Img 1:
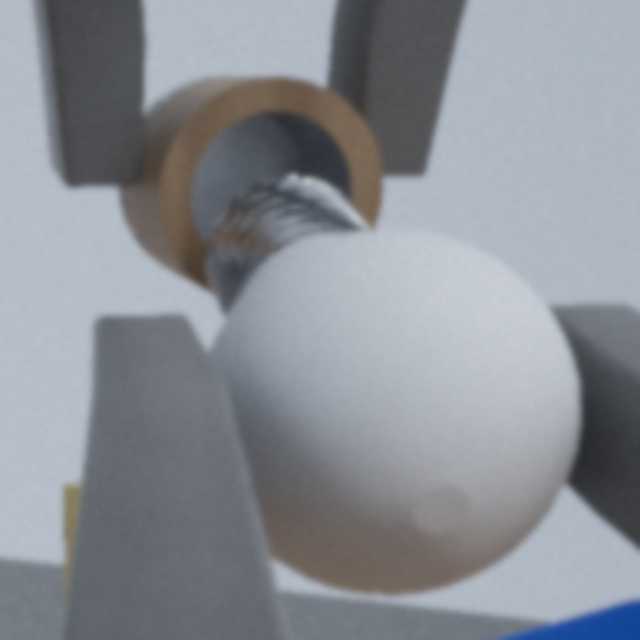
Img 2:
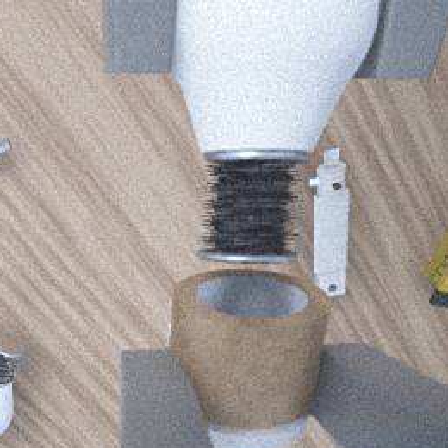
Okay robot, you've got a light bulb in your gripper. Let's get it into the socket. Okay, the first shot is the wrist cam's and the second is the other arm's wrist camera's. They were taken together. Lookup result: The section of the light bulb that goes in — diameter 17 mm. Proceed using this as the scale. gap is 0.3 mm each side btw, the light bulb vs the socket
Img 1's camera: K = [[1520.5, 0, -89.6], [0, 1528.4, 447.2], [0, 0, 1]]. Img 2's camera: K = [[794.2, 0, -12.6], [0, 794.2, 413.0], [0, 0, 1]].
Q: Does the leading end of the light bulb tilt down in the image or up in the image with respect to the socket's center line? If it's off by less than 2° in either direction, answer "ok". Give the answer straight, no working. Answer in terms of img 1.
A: Up

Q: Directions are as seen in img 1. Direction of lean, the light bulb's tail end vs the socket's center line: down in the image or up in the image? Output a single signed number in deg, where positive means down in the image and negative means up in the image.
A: 16

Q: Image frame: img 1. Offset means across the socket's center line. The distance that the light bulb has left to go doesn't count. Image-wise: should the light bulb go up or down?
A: Up

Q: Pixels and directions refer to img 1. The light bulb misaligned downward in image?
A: Yes

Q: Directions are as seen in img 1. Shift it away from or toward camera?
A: Toward

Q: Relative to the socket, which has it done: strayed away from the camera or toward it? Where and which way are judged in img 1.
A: away
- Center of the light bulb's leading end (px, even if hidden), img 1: (280, 248)
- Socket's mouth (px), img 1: (271, 194)
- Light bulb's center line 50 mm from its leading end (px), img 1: (435, 498)
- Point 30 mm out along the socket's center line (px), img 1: (371, 221)
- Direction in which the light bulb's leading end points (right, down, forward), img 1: [-0.03, -0.50, 0.87]
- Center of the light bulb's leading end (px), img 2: (245, 259)
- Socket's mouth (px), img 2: (250, 295)
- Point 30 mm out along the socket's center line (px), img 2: (278, 100)
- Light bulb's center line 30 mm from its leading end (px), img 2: (263, 64)
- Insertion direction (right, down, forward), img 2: [0.04, 0.86, 0.51]
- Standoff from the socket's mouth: 4 mm
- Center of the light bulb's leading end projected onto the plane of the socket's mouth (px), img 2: (242, 283)
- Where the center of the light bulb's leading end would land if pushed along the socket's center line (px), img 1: (269, 244)

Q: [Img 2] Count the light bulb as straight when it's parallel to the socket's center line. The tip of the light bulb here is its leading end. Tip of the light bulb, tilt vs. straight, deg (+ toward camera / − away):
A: 16°

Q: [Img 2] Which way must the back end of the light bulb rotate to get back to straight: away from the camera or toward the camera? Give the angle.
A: Toward the camera, 16°
